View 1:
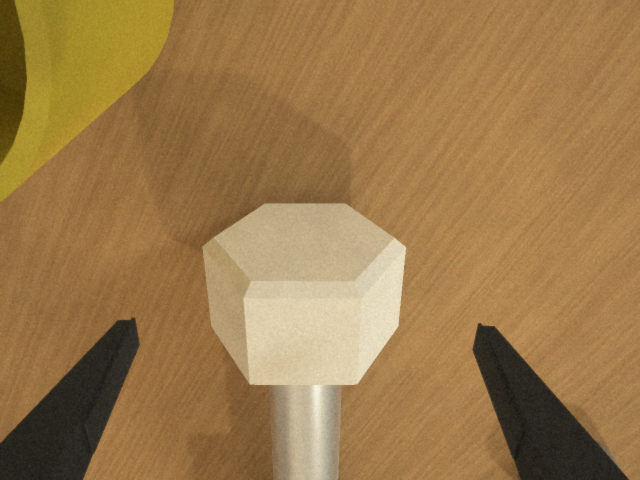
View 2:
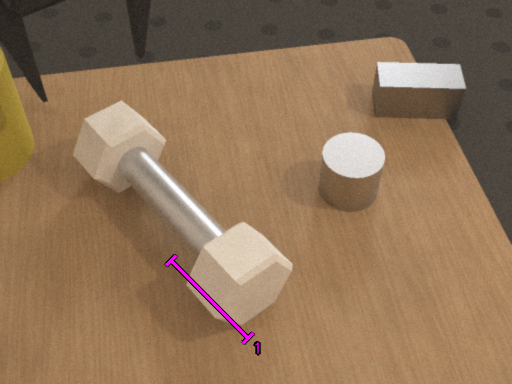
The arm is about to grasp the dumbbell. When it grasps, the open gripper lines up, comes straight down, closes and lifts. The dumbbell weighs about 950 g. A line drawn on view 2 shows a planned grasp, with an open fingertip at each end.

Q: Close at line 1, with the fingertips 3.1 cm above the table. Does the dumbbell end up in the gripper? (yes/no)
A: no
